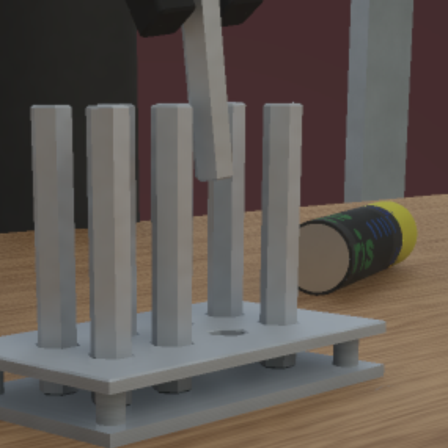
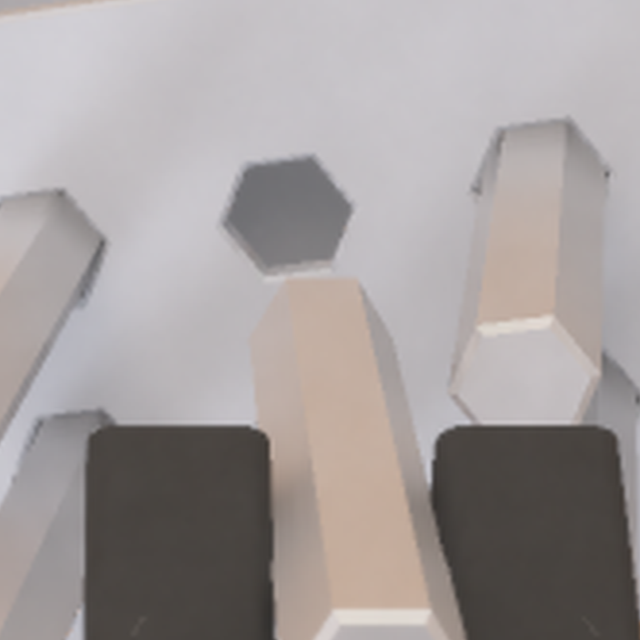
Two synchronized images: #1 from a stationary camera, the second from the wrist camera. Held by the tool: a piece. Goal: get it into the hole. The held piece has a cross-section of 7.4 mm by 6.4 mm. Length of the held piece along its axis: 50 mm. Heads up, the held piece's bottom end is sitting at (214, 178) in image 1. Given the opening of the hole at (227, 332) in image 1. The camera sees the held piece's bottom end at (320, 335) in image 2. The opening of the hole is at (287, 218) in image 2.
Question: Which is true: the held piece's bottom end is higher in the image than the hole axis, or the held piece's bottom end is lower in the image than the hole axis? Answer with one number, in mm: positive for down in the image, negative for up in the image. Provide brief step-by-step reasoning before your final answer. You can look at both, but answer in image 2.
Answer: Tip at (320, 335), hole at (287, 218)
Gap along the axis ≈ 28.6 mm
Pushed straight in, it lands at (358, 203)
Its miss has a component of 16.9 px up in the image
Scale that way ≈ 16.34 px/mm
Offset = 16.9 / 16.34 = 1.0 mm
=> -1.0
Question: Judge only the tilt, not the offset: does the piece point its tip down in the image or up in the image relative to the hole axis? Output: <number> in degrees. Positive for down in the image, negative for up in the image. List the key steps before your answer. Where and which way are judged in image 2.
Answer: Tip at (320, 335)
30 mm back along its center line: (352, 521)
If it were straight, that would be at (265, 523)
The difference has a component of 3.7 px up in the image
At about 21.67 px/mm, that's 3.7 / 21.67 = 0.2 mm
Its rear end leans asin(0.2 / 30) = 0° that way
=> 0
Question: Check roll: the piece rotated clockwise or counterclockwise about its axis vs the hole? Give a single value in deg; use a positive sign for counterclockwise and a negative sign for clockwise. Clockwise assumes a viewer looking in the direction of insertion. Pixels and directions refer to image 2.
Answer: -10
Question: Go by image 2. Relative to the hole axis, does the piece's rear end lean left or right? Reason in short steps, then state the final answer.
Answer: Tip at (320, 335)
30 mm back along its center line: (352, 521)
If it were straight, that would be at (265, 523)
The difference has a component of 86.3 px right
At about 23.01 px/mm, that's 86.3 / 23.01 = 3.8 mm
Its rear end leans asin(3.8 / 30) = 7° that way, so its tip points left
=> right
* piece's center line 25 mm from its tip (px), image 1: (201, 33)
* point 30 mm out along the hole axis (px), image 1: (228, 169)
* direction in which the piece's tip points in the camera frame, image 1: [0.10, 0.93, 0.35]
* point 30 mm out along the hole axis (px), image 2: (236, 359)
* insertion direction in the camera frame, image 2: [0.13, -0.29, 0.95]
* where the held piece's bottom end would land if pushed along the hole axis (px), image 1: (213, 335)
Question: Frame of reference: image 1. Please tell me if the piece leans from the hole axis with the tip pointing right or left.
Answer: right
